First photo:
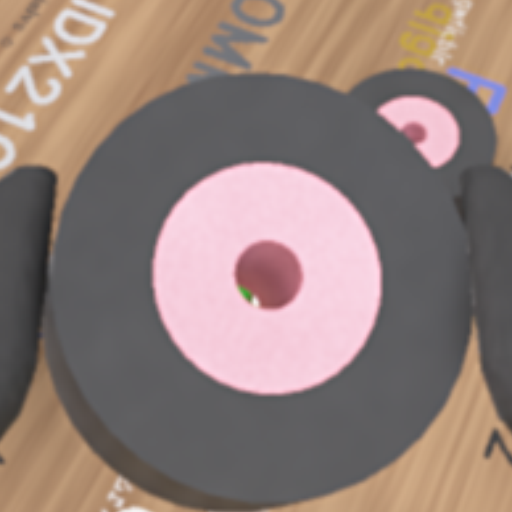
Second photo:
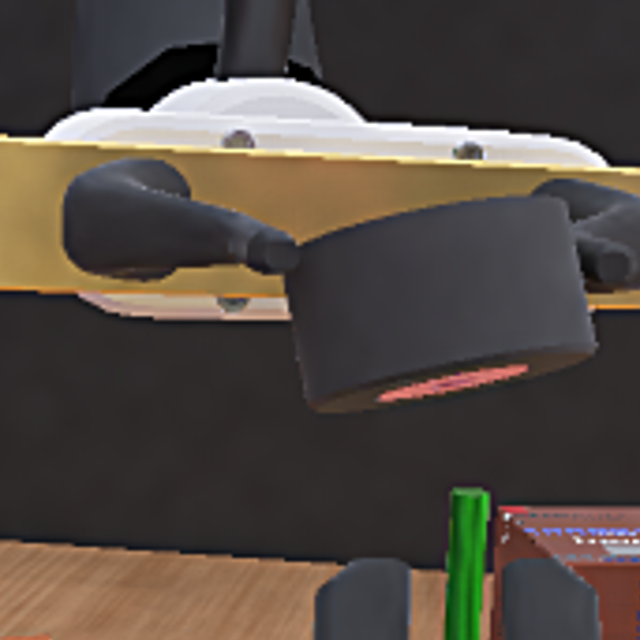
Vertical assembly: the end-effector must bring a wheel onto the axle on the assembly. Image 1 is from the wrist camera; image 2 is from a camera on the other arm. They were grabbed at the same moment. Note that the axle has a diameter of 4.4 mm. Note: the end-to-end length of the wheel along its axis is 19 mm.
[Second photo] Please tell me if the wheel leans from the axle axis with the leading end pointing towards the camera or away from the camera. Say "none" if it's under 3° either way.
towards
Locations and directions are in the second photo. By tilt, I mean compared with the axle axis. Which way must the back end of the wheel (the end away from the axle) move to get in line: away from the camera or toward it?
Toward it
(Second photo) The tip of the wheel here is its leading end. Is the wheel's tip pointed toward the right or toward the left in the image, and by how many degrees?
Toward the right, 15°
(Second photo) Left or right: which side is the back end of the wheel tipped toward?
Left
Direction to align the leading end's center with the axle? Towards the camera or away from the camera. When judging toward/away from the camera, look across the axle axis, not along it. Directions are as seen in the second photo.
towards
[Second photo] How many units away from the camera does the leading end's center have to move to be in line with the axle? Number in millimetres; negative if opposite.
-9
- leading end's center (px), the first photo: [230, 315]
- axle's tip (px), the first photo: [232, 284]
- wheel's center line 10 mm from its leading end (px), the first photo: [249, 295]
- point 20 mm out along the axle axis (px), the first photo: [229, 182]
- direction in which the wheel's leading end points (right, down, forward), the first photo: [-0.19, 0.38, 0.91]
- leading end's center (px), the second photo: [453, 383]
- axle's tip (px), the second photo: [470, 492]
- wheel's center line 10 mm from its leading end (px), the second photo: [437, 303]
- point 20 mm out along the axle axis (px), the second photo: [480, 324]
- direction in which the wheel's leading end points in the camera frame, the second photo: [0.20, 0.97, -0.10]
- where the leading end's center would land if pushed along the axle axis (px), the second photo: [448, 476]
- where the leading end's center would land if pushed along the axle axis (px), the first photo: [232, 368]
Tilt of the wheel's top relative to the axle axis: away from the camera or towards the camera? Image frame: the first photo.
towards
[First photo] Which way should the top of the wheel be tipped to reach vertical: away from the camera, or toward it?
away
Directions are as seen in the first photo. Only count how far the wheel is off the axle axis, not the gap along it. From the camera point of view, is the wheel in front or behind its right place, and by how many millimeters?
In front, 10 mm
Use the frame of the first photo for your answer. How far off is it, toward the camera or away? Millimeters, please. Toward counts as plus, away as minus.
+10 mm
